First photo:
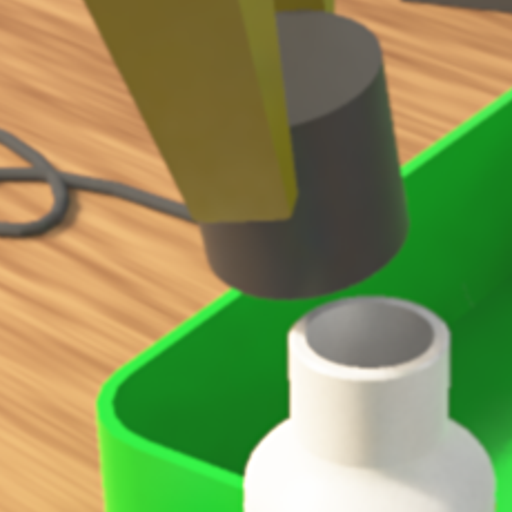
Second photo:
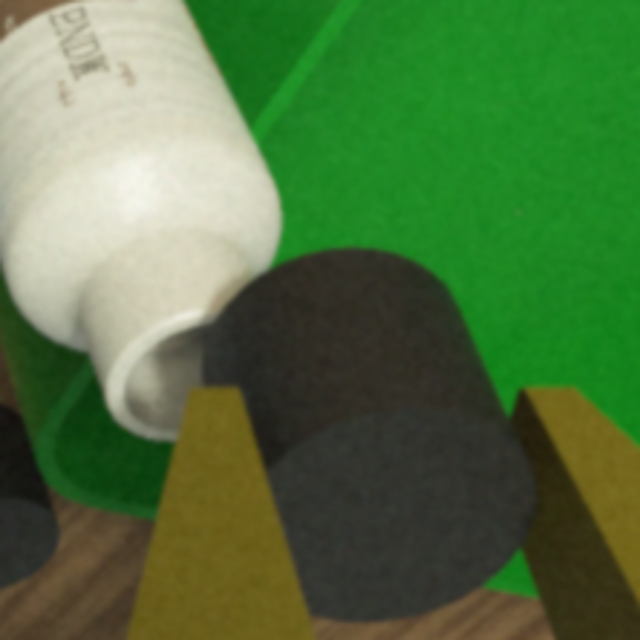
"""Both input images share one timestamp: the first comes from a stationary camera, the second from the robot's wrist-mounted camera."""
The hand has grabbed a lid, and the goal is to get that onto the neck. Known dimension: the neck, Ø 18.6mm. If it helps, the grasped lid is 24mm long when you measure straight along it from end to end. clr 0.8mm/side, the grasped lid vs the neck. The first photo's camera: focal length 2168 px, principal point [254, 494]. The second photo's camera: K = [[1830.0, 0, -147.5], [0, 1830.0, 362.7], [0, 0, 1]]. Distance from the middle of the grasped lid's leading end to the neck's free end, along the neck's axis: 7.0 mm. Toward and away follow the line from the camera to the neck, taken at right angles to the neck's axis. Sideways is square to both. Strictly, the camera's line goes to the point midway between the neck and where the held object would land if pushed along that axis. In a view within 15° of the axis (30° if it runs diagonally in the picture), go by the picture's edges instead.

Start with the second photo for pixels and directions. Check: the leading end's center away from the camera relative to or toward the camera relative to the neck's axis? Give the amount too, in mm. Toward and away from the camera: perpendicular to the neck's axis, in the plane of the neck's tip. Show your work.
The second photo: leading end at [330, 352], neck at [197, 378]
The first photo: leading end at [307, 237], neck at [369, 335]
Let g be the gap along the axis, d the offset away from the second photo's camera, and s the offset to the right in the second photo
s ≈ 12.6 mm
In the second photo it looks 2.3 mm out along the axis: 0.75 g + 0.66 d - 0.03 s = 2.3
In the first photo it looks -7.4 mm across the axis (right is positive): 0.96 d - 0.29 s = -7.4
Solving: g = 7.0 mm, d = -3.9 mm
Answer: Toward, 3.9 mm
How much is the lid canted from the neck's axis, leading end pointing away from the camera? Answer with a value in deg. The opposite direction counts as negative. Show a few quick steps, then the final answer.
Leading end at [330, 352]
20 mm back along its center line: [378, 493]
If it were straight, that would be at [408, 510]
The difference has a component of 23.4 px toward the camera
At about 6.82 px/mm, that's 23.4 / 6.82 = 3.4 mm
Its tail end leans asin(3.4 / 20) = 10° that way, so its leading end points away from the camera
Answer: 10
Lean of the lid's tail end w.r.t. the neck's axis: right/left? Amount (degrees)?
Left, 5°
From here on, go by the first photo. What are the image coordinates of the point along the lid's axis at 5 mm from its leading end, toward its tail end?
[300, 203]
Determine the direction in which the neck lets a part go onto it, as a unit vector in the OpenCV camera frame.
[0.03, 0.82, 0.57]
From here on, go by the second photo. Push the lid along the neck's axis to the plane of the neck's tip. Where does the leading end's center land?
[306, 303]
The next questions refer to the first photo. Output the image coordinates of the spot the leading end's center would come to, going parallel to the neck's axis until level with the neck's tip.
[308, 288]
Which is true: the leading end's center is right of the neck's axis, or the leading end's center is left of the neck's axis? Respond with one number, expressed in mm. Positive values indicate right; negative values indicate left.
-7.2
